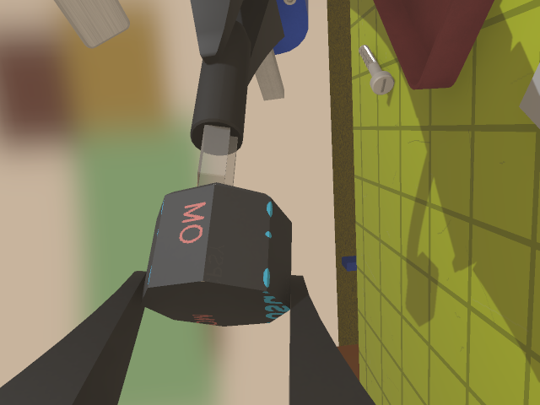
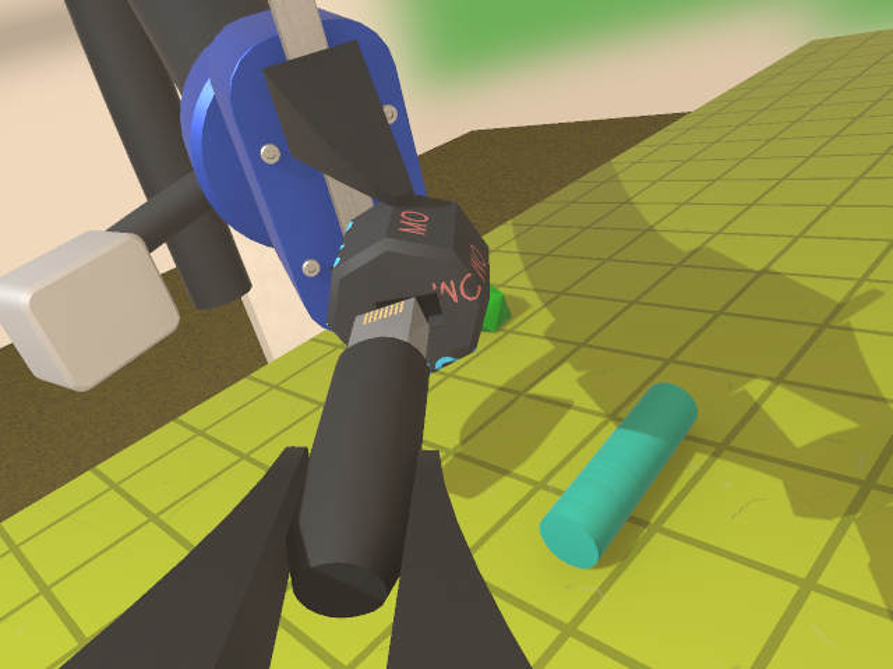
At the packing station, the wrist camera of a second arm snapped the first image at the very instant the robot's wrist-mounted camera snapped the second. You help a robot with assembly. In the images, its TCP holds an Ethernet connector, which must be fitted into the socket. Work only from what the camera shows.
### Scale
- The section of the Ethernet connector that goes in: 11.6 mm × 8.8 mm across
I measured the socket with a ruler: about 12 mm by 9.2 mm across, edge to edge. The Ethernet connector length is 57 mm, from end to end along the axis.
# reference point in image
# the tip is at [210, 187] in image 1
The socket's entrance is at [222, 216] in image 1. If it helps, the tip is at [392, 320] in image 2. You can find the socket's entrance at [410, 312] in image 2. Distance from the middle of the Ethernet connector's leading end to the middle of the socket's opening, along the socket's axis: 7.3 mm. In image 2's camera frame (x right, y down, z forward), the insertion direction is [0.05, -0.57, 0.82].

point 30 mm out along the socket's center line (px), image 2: [393, 416]
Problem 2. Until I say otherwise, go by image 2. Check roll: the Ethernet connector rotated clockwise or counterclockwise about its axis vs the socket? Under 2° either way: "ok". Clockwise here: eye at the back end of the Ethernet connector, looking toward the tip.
counterclockwise
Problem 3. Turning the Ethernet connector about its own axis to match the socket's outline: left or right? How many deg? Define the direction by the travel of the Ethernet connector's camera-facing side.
right, 11°
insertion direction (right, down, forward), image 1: [-0.04, 0.86, -0.50]
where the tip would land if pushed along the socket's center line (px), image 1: [207, 213]
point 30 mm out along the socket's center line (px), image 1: [232, 121]
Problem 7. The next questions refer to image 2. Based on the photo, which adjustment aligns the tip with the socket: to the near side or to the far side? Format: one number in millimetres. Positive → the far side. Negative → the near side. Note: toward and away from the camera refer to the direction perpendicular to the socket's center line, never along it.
3
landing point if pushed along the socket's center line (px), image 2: [397, 299]
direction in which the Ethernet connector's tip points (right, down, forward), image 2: [0.05, -0.57, 0.82]
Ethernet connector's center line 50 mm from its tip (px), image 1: [227, 49]
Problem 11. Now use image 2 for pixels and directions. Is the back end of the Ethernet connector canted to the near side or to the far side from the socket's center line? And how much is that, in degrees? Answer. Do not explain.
0°
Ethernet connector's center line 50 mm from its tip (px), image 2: [349, 543]
